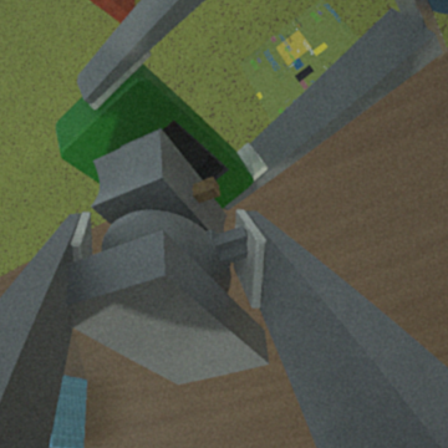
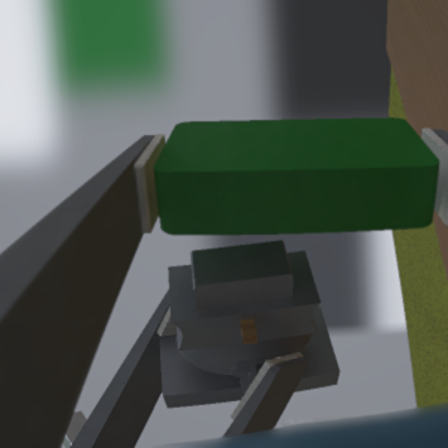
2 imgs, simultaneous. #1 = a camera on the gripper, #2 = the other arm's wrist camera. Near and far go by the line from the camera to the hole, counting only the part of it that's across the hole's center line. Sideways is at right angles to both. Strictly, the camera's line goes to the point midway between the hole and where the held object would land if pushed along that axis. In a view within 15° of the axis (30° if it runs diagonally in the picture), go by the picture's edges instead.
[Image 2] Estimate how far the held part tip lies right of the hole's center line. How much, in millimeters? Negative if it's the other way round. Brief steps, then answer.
Tip at (240, 262), hole at (306, 209)
Gap along the axis ≈ 14.8 mm
Pushed straight in, it lands at (237, 211)
Its miss has a component of 69.2 px left
Scale that way ≈ 4.09 px/mm
Offset = 69.2 / 4.09 = 16.9 mm
Final answer: -16.9

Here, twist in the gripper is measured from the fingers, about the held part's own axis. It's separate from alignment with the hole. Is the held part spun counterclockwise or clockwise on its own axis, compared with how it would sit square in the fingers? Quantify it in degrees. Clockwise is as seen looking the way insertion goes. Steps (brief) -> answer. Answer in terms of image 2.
Across its tip, its midline runs from (193, 267) to (286, 256)
Square in the fingers, that would run from (202, 285) to (275, 240)
So it's rolled about 31° counterclockwise
Final answer: counterclockwise, 31°

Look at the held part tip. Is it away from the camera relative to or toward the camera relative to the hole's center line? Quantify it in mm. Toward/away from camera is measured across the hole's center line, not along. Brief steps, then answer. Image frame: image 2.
Image 2: tip at (240, 262), hole at (306, 209)
Image 1: tip at (163, 163), hole at (182, 163)
Let g be the gap along the axis, d the offset away from image 2's camera, and s the offset to the right in image 2
s ≈ -16.9 mm
In image 2 it looks 14.1 mm out along the axis: 0.89 g - 0.46 d - 0.03 s = 14.1
In image 1 it looks -4.7 mm across the axis (right is positive): -0.95 d + 0.32 s = -4.7
Solving: g = 14.9 mm, d = -0.7 mm
Final answer: toward, 0.7 mm

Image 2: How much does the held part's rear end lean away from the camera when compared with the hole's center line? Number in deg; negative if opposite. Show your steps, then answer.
Tip at (240, 262)
50 mm back along its center line: (246, 359)
If it were straight, that would be at (248, 392)
The difference has a component of 29.9 px away from the camera
At about 2.17 px/mm, that's 29.9 / 2.17 = 13.8 mm
Its rear end leans asin(13.8 / 50) = 16° that way, so its tip points toward the camera
Final answer: 16

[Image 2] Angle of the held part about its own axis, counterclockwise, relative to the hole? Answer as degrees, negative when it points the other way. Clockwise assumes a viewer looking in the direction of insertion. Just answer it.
-9
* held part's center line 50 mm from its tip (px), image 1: (172, 328)
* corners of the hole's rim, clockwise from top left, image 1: (134, 157), (173, 123), (225, 169), (190, 199)
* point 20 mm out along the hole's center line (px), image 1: (202, 203)
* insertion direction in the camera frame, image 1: [-0.23, -0.68, 0.70]
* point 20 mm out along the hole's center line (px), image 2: (305, 275)
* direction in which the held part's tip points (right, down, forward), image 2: [0.00, -0.82, -0.57]
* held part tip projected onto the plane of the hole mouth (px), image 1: (150, 134)

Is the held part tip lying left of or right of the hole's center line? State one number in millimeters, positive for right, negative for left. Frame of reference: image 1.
-5.1

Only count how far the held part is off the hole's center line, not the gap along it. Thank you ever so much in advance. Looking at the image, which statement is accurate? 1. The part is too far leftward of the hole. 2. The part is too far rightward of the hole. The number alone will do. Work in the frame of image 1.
1

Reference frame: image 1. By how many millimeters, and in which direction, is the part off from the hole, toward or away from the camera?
16.2 mm toward the camera

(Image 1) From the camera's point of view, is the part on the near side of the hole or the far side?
The near side.
